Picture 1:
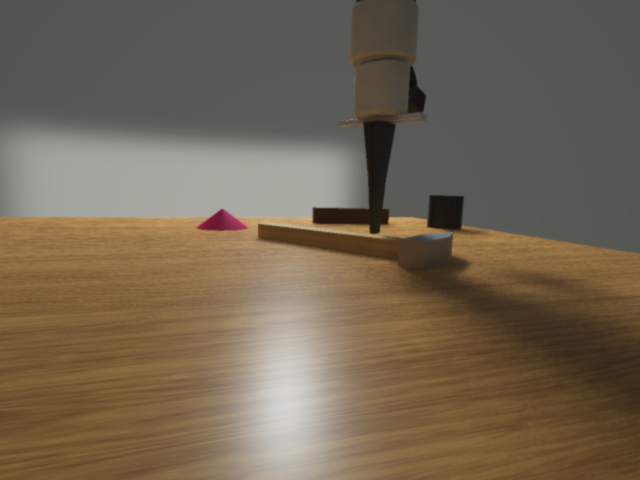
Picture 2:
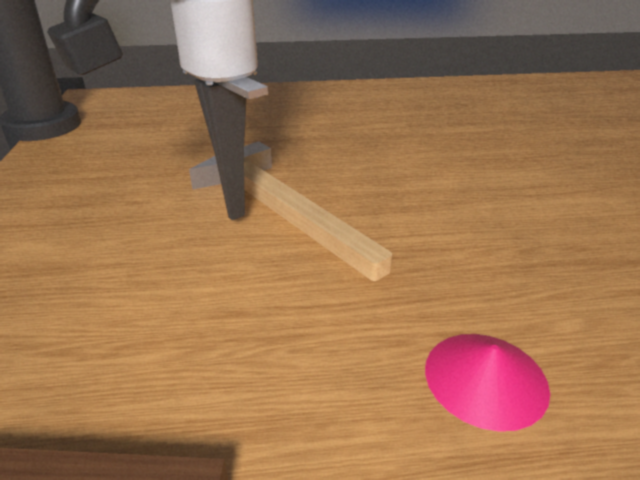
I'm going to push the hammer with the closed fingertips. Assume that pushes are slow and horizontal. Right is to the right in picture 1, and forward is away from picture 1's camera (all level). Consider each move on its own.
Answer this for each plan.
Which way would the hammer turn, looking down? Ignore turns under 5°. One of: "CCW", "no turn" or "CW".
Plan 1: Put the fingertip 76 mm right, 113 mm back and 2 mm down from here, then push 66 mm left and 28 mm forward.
no turn
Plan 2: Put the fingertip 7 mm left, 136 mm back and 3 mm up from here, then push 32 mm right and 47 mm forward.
no turn
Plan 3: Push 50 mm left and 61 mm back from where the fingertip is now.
CCW
